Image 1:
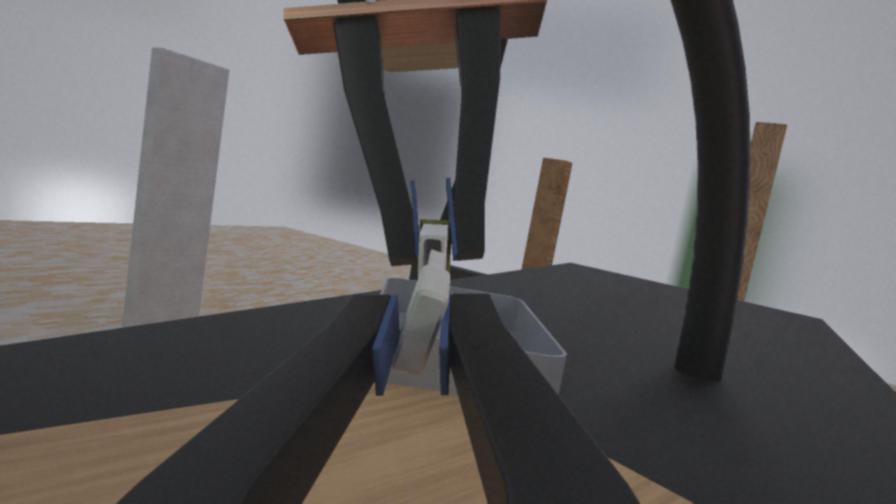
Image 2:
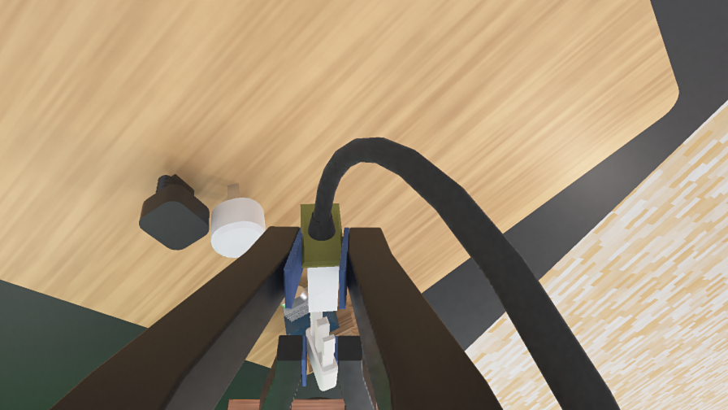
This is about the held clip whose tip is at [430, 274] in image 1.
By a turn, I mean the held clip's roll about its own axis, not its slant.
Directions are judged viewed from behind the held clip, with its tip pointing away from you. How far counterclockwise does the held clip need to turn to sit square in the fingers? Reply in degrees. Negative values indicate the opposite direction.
21
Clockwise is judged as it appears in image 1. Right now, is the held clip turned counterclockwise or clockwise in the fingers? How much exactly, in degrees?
21 degrees clockwise
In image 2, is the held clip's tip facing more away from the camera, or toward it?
toward
